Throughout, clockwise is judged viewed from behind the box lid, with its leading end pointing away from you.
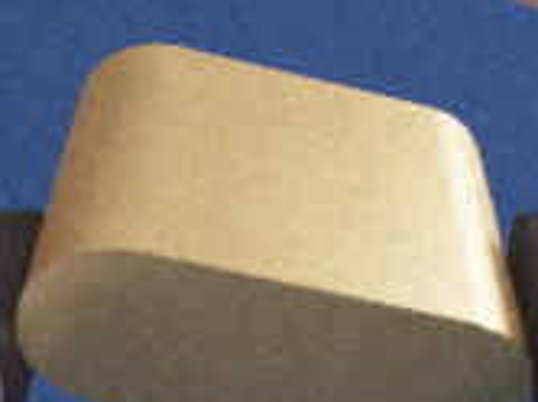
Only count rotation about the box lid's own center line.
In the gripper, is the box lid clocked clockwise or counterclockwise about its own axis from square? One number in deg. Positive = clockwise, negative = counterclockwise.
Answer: +16
